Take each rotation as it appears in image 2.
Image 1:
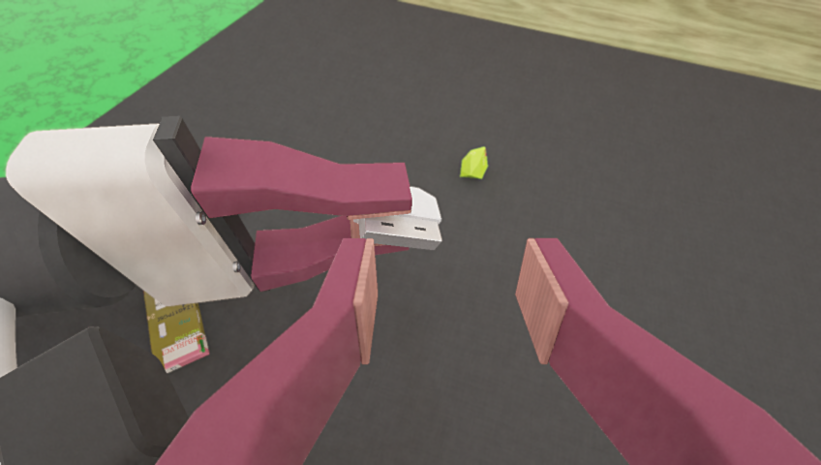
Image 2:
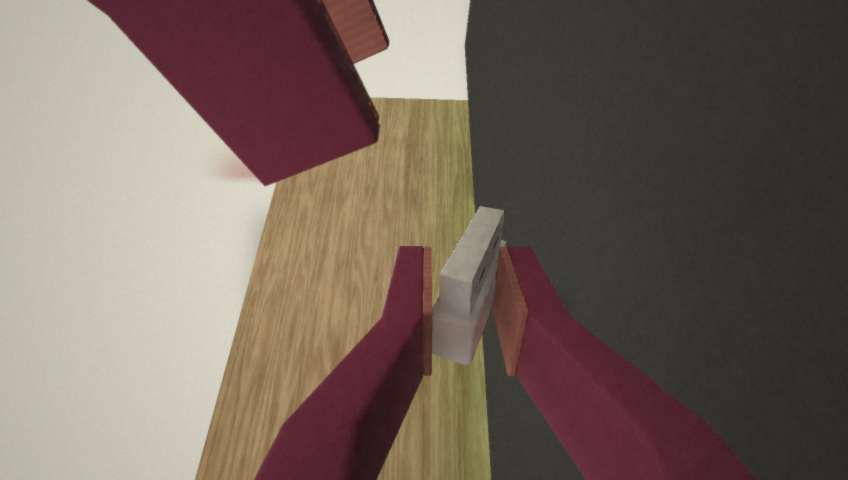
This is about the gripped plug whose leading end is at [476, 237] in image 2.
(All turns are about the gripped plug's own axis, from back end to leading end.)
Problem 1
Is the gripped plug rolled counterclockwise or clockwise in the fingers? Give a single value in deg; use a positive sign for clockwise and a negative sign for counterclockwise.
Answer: +22

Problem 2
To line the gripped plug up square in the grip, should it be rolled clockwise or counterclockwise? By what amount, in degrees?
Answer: 22° counterclockwise
